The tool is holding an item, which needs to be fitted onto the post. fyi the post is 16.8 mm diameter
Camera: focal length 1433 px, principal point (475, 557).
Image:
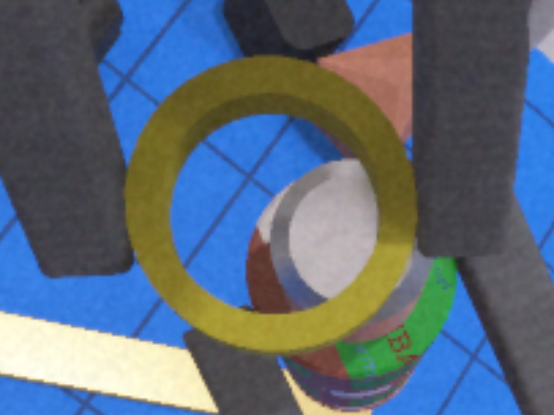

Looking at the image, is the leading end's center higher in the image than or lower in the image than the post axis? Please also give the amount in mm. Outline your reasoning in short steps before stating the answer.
Leading end at (275, 219), post at (352, 240)
Gap along the axis ≈ 0.5 mm
Pushed straight on, it lands at (275, 219)
Its miss has a component of 19.1 px up in the image
Scale that way ≈ 10.07 px/mm
Offset = 19.1 / 10.07 = 1.9 mm
So: Higher, 1.9 mm

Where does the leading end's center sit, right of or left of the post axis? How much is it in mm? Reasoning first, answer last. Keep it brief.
Leading end at (275, 219), post at (352, 240)
Gap along the axis ≈ 0.5 mm
Pushed straight on, it lands at (275, 219)
Its miss has a component of 77.3 px left
Scale that way ≈ 10.0 px/mm
Offset = 77.3 / 10.0 = 7.7 mm
So: Left, 7.7 mm

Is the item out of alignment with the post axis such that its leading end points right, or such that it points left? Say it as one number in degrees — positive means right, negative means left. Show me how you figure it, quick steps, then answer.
Leading end at (275, 219)
10 mm back along its center line: (272, 201)
If it were straight, that would be at (269, 200)
The difference has a component of 2.4 px right
At about 10.84 px/mm, that's 2.4 / 10.84 = 0.2 mm
Its back end leans asin(0.2 / 10) = 1° that way, so its leading end points left
So: -1
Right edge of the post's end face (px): (416, 240)
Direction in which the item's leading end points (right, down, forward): [-0.11, -0.07, 0.99]
